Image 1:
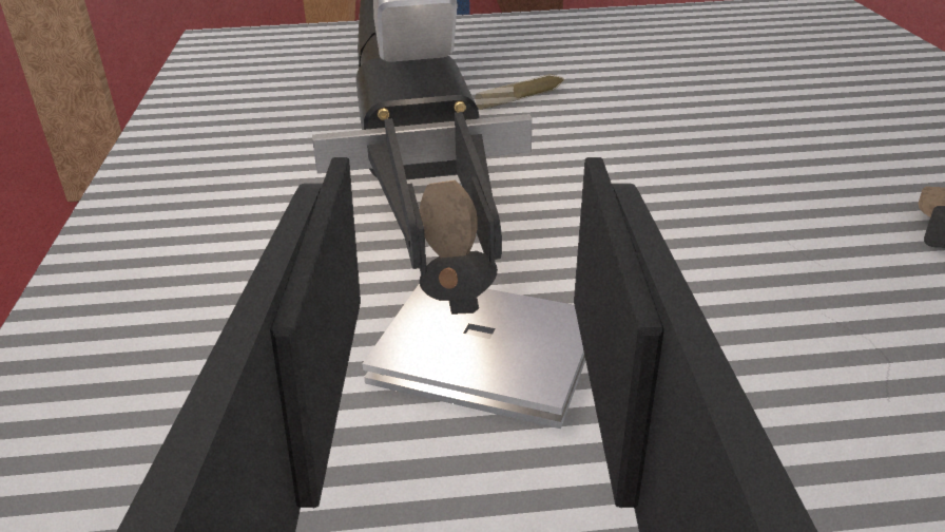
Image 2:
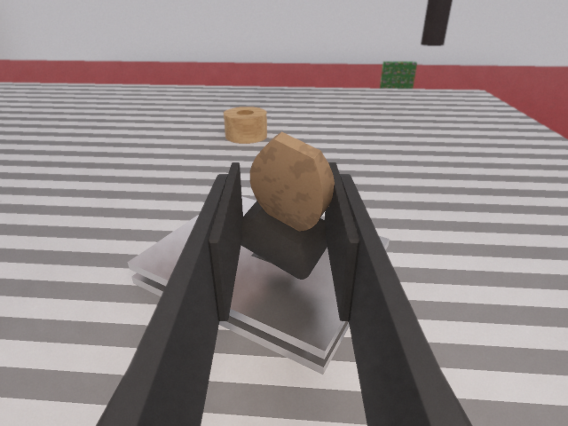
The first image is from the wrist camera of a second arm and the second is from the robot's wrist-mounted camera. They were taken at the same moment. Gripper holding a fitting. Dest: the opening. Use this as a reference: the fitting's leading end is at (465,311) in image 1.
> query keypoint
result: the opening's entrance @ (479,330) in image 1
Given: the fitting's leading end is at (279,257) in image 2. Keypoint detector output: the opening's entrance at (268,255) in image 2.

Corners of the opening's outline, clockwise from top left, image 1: (468,323), (495,328), (489,339), (462,333)
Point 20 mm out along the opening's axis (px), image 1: (478,285)
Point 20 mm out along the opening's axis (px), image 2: (267,203)
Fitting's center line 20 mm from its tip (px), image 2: (285,221)
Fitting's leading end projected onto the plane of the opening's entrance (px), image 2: (280,268)
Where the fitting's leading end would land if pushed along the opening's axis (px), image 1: (465,321)
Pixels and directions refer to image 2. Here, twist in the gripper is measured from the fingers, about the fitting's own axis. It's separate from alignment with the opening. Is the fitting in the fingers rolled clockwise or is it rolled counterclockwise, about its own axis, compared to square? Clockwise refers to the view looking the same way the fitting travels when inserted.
Clockwise
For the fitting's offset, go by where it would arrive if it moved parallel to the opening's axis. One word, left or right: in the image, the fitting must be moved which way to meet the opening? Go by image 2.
left
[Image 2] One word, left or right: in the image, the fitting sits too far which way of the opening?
right
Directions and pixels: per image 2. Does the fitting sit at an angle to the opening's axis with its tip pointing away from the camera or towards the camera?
Away
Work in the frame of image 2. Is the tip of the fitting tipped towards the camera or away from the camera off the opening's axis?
Away
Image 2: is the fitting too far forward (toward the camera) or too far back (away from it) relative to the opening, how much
too far forward, 6.9 mm
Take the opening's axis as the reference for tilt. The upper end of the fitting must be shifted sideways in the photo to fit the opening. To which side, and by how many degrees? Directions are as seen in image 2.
Left, 4°
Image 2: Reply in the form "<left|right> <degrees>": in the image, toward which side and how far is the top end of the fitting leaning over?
right 4
